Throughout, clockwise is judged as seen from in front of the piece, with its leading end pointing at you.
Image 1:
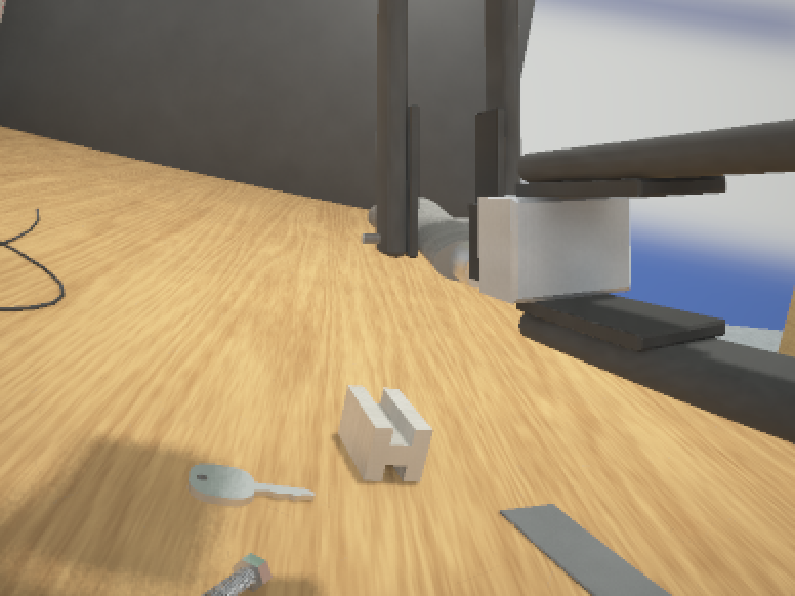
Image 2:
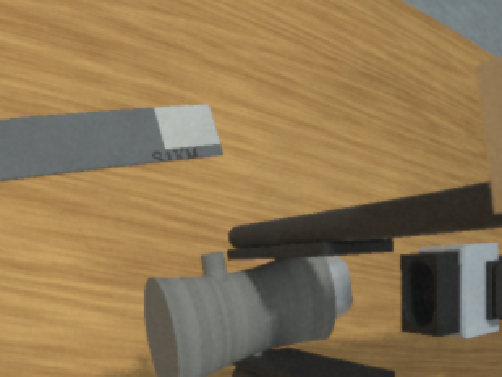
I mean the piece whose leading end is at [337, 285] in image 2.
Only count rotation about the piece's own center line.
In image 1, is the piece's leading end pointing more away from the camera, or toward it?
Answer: toward
